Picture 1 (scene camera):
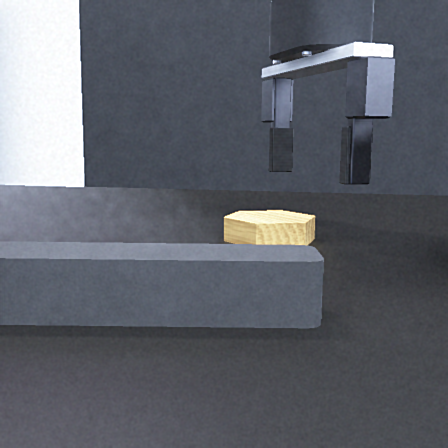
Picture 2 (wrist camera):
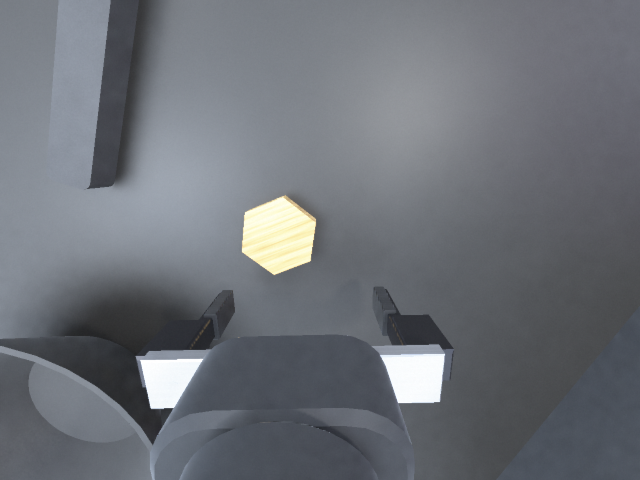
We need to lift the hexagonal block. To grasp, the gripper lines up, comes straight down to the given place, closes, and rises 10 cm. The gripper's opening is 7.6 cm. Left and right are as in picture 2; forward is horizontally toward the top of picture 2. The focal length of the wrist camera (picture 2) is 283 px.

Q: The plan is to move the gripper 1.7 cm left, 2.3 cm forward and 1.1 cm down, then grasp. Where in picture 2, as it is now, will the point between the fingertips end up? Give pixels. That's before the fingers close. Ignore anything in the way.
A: (273, 253)

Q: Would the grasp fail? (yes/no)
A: yes
